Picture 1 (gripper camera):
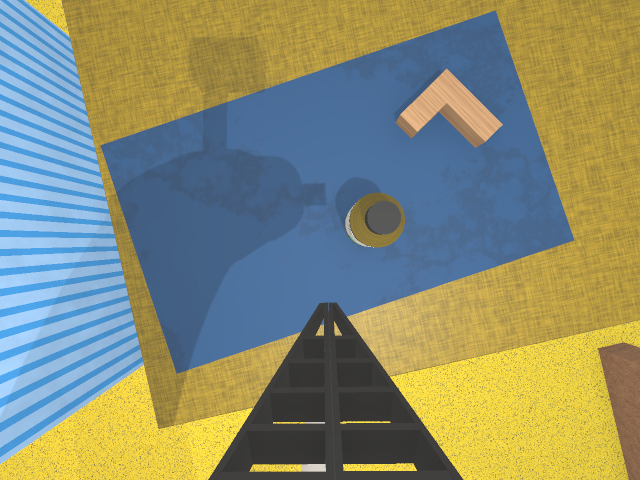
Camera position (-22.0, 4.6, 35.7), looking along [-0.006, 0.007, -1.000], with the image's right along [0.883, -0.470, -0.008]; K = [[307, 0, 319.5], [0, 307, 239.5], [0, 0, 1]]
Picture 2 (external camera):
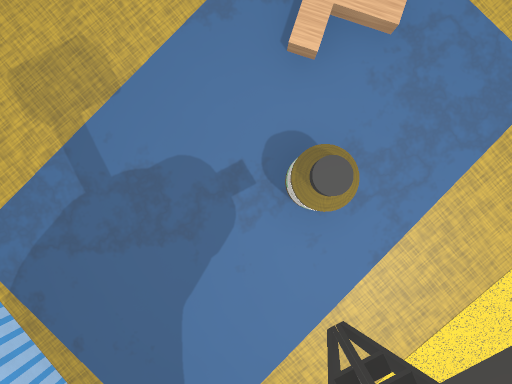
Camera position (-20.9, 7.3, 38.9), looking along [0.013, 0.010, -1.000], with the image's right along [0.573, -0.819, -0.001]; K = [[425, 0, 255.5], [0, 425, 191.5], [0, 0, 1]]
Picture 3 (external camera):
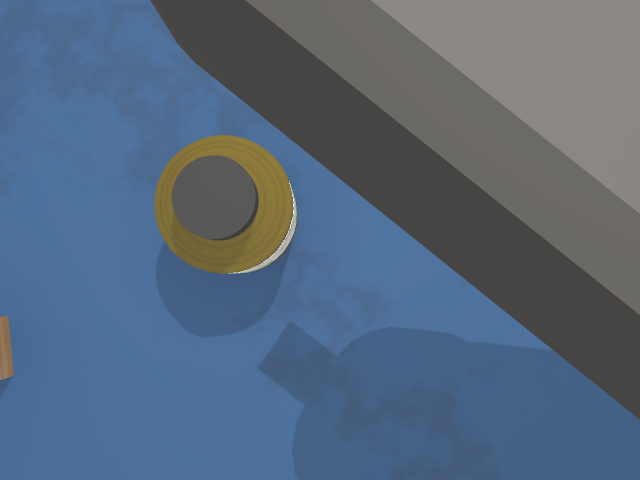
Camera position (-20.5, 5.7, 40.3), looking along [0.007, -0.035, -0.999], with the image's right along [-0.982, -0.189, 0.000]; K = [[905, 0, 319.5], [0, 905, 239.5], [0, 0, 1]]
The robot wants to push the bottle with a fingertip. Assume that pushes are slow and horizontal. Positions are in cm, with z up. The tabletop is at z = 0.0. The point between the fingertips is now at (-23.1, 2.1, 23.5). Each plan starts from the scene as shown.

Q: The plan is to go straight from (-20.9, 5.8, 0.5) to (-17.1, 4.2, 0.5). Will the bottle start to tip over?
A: No

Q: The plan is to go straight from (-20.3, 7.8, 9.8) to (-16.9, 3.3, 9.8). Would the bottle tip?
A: Yes

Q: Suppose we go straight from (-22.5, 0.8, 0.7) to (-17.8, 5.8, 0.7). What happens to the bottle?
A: It slides along, and stays upright.

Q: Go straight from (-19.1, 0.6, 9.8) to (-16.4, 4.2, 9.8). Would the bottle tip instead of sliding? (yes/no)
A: yes

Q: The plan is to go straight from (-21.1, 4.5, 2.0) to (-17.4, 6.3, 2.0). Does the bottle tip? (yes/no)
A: no
